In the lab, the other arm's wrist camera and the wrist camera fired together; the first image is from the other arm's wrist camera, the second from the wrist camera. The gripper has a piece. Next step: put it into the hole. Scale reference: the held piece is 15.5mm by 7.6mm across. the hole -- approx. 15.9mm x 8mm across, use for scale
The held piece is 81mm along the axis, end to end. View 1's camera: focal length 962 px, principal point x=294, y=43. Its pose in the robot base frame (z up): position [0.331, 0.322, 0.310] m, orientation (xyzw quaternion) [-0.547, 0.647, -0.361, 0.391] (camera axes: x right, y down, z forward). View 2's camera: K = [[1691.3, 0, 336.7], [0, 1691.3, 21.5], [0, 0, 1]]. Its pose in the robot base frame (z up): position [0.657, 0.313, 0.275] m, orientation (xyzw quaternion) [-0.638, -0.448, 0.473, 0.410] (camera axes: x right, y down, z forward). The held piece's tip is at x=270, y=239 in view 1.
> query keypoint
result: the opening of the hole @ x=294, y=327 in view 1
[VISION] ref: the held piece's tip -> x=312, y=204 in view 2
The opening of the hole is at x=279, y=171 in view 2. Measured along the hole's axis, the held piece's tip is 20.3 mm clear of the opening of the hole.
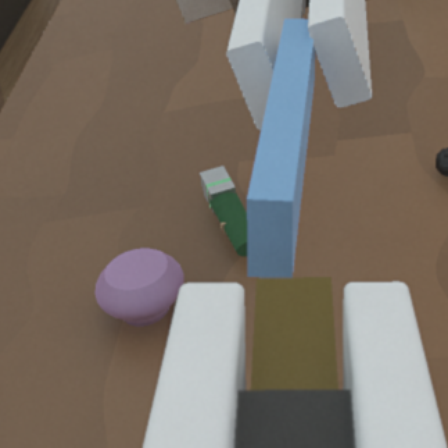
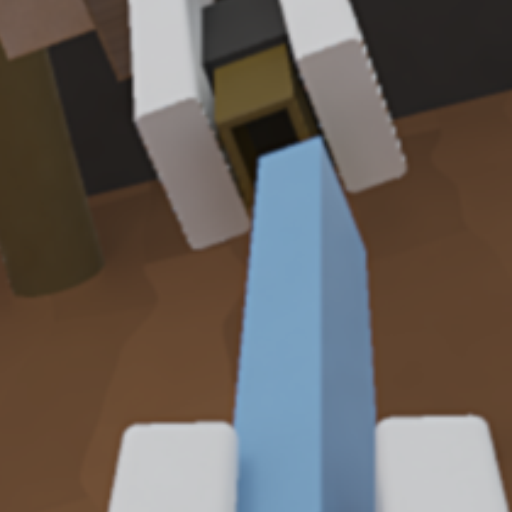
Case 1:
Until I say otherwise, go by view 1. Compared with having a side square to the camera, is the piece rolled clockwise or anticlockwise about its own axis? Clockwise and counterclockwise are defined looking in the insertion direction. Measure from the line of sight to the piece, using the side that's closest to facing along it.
Clockwise

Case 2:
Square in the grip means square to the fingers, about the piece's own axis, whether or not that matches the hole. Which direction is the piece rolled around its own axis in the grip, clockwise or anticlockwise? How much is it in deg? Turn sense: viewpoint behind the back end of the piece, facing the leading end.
20 deg anticlockwise

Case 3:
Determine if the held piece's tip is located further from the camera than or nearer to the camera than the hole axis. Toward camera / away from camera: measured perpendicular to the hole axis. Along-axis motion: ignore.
Nearer

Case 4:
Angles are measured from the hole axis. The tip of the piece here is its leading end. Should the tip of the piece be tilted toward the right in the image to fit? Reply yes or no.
yes

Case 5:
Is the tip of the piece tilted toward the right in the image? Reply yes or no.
no
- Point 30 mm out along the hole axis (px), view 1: x=293, y=215
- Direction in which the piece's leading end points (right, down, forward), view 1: [-0.07, 0.39, -0.92]
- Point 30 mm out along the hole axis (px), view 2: x=290, y=258
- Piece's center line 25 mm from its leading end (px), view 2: x=312, y=293
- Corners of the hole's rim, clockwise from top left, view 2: x=229, y=128, x=286, y=107, x=327, y=213, x=271, y=234
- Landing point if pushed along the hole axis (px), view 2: x=303, y=149
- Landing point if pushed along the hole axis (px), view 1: x=267, y=318
